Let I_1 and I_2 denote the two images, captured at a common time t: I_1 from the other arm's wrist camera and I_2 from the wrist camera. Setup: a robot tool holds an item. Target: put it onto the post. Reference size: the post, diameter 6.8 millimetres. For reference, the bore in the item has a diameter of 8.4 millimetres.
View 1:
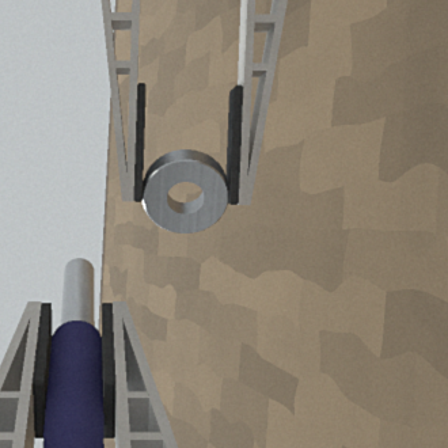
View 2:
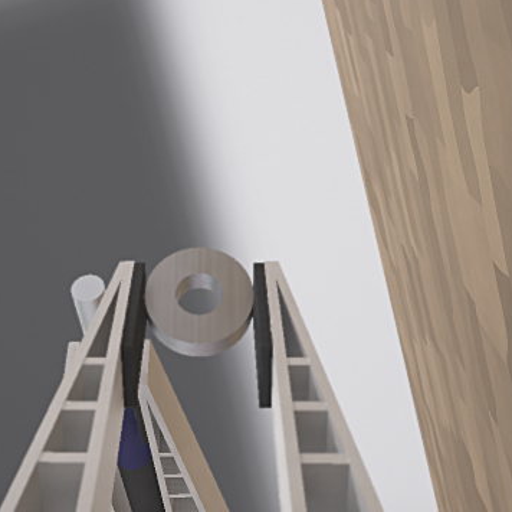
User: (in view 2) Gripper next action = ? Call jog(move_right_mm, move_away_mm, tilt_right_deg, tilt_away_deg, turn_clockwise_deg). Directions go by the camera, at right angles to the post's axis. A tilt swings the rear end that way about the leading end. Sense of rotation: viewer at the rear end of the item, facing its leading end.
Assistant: jog(-20.2, 18.6, -2, 9, 0)
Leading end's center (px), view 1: (185, 198)
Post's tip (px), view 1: (79, 271)
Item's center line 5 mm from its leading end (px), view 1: (185, 187)
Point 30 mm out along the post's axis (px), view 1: (81, 217)
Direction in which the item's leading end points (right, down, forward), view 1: [-0.07, 0.54, -0.84]
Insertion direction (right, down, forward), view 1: [-0.01, 0.42, -0.91]
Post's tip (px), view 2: (87, 288)
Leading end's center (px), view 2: (199, 308)
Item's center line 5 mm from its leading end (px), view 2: (199, 294)
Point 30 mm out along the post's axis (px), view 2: (58, 184)
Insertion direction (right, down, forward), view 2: [0.09, 0.72, 0.69]
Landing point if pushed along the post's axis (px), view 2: (204, 339)
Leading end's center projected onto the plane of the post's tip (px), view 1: (190, 215)
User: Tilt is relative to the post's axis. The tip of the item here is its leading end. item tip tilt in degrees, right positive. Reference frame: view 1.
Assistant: -5
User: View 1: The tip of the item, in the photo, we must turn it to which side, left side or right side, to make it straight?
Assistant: right
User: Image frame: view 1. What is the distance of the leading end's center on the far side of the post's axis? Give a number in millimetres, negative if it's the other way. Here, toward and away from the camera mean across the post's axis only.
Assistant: -11
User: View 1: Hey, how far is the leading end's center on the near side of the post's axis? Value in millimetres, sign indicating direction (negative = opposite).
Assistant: 11
